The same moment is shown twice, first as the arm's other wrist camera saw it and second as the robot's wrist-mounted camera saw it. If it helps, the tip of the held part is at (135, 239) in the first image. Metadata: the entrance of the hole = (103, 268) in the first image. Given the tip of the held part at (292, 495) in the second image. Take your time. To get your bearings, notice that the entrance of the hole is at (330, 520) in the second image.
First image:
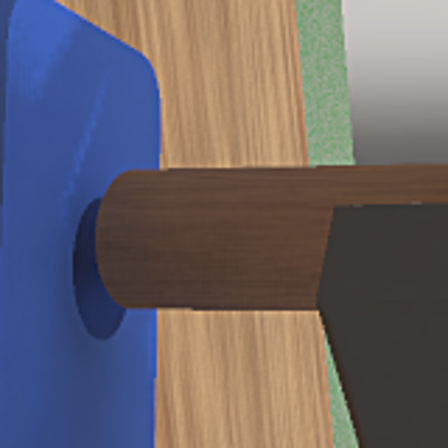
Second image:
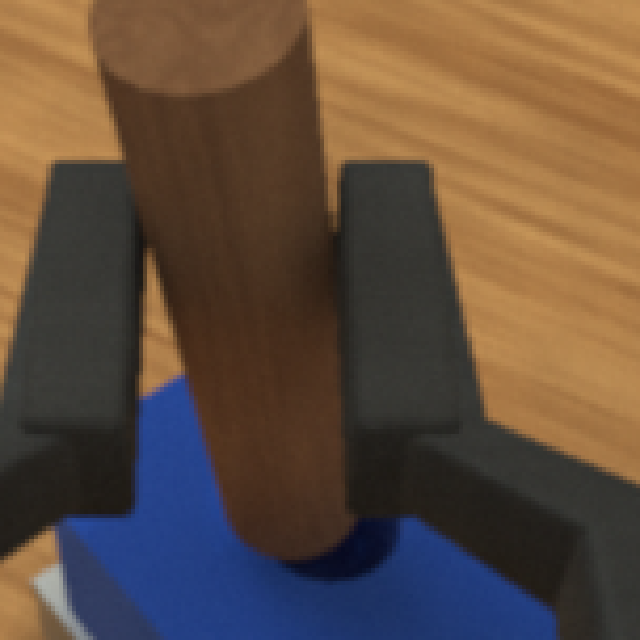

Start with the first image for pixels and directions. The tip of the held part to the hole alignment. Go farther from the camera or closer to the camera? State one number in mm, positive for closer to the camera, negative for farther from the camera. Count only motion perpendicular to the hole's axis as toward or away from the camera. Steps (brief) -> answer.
The first image: leading end at (135, 239), hole at (103, 268)
The second image: leading end at (292, 495), hole at (330, 520)
Let g be the gap along the axis, d the offset away from the first image's camera, and s the offset downward in the first image
s ≈ -2.9 mm
In the first image it looks 3.0 mm out along the axis: 0.92 g + 0.38 d = 3.0
In the second image it looks -4.1 mm across the axis (right is positive): 0.67 d + 0.75 s = -4.1
Solving: g = 4.4 mm, d = -2.9 mm
So: -2.9

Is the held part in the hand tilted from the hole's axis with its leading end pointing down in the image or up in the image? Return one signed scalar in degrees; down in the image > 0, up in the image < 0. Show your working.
Leading end at (135, 239)
10 mm back along its center line: (226, 238)
If it were straight, that would be at (233, 237)
The difference has a component of 1.7 px down in the image
At about 9.93 px/mm, that's 1.7 / 9.93 = 0.2 mm
Its tail end leans asin(0.2 / 10) = 1° that way, so its leading end points up in the image
So: -1

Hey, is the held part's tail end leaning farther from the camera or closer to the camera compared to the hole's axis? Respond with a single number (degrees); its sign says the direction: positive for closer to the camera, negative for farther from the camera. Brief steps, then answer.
If it were straight, the held part would be seen about 69° from end-on
It's seen about 59° from end-on
Its tail end leans 69 - 59 = 10° closer to the camera, so its leading end points farther from the camera
So: 10

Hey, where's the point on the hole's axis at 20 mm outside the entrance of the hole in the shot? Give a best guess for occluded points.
(295, 264)

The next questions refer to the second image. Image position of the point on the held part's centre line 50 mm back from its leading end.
(235, 208)

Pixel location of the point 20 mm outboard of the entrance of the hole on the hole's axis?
(340, 408)

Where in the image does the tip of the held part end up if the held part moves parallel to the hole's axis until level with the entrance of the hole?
(291, 518)

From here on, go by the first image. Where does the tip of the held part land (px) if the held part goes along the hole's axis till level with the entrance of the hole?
(91, 240)

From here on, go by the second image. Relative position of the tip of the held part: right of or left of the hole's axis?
left

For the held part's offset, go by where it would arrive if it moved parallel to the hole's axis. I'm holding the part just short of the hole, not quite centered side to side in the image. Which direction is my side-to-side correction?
Rightward.

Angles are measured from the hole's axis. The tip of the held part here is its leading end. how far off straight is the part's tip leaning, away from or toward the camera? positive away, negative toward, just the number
+8°

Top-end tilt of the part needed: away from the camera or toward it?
The top end needs tilting 8° away from the camera.
